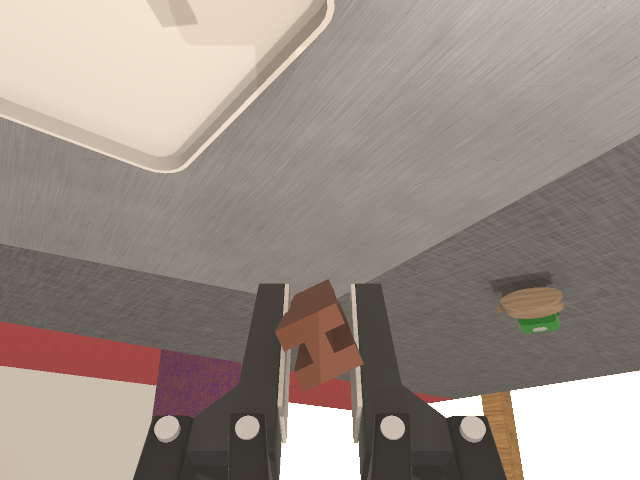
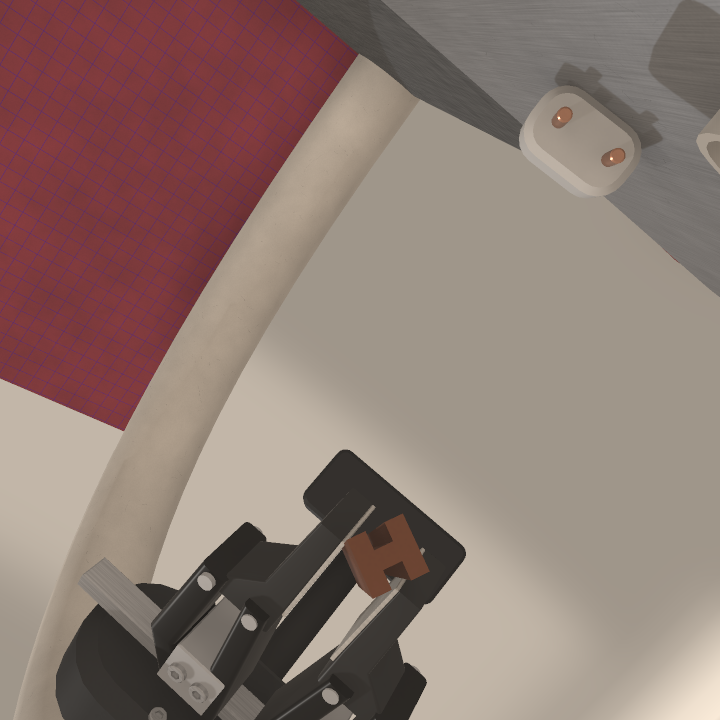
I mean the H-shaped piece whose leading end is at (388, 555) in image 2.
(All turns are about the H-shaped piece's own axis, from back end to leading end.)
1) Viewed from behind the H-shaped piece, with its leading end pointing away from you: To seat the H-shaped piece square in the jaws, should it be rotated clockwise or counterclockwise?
clockwise
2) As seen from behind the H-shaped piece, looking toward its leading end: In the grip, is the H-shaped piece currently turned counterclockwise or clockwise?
counterclockwise
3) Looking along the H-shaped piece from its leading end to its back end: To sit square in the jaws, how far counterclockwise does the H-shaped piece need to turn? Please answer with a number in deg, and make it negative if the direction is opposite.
25.1
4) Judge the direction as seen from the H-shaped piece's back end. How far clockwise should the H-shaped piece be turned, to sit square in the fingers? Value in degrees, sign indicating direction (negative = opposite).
25.1
